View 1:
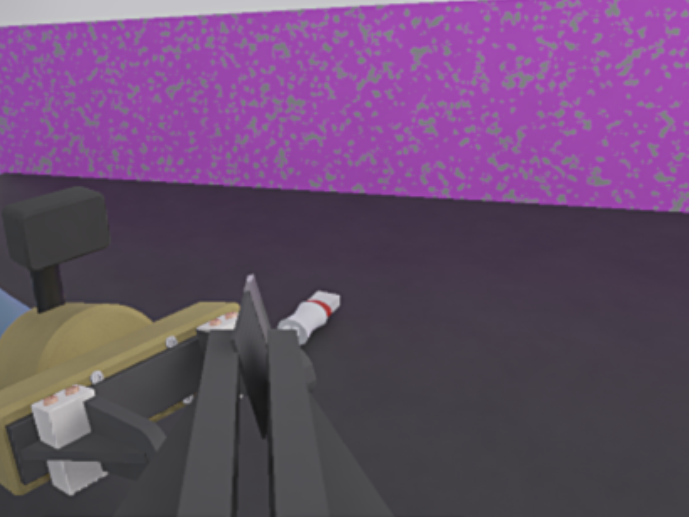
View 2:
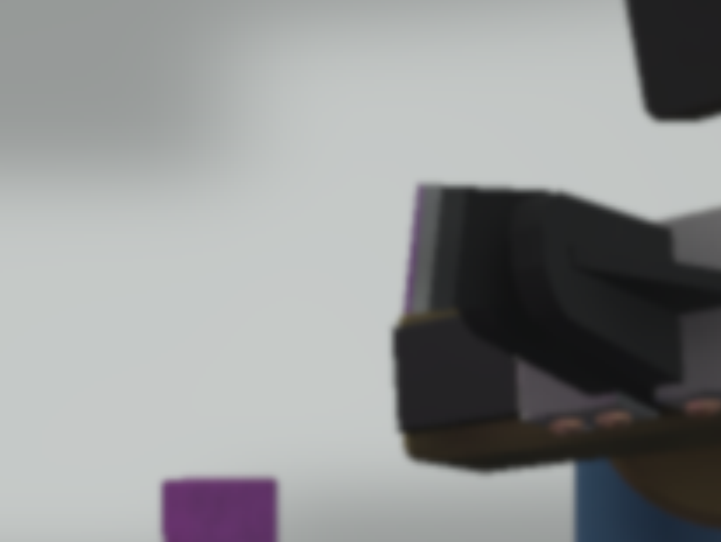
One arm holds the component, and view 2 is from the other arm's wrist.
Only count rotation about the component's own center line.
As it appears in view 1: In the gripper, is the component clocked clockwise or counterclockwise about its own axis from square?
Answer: Counterclockwise

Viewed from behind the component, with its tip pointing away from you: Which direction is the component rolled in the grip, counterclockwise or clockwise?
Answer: Counterclockwise
